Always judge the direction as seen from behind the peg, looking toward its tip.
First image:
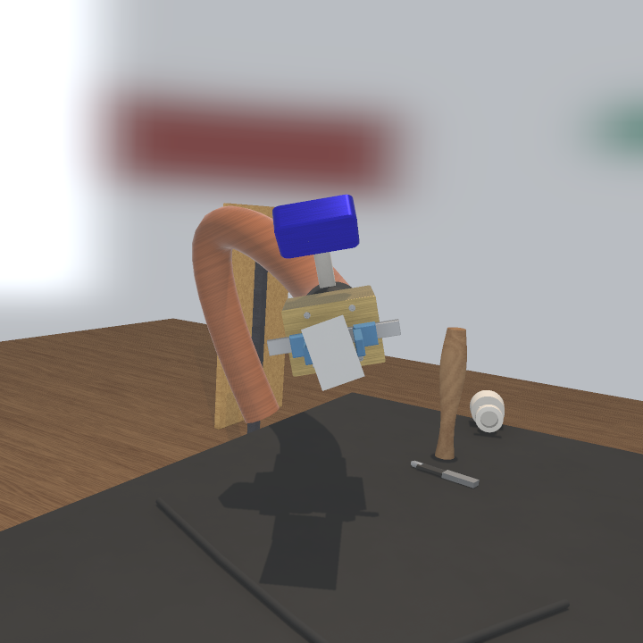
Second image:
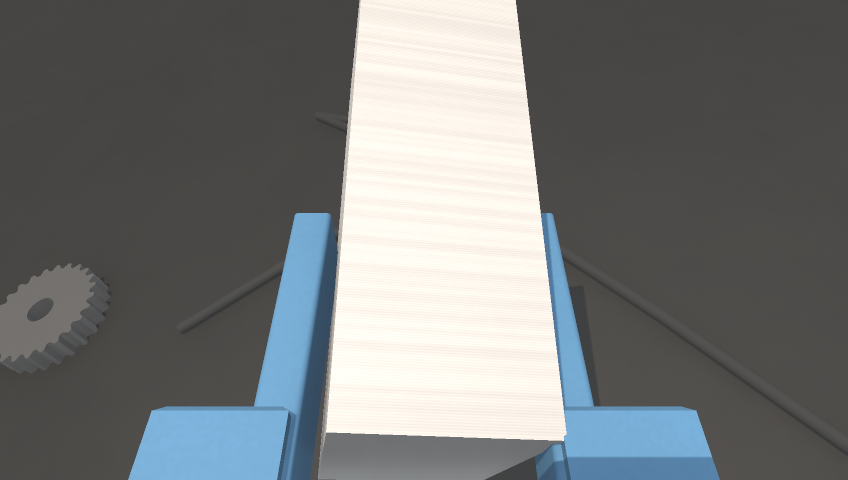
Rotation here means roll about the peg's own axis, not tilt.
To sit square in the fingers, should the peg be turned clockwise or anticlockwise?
anticlockwise

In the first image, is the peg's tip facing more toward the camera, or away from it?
toward

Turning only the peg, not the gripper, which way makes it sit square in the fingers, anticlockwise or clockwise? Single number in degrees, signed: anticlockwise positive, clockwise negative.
10
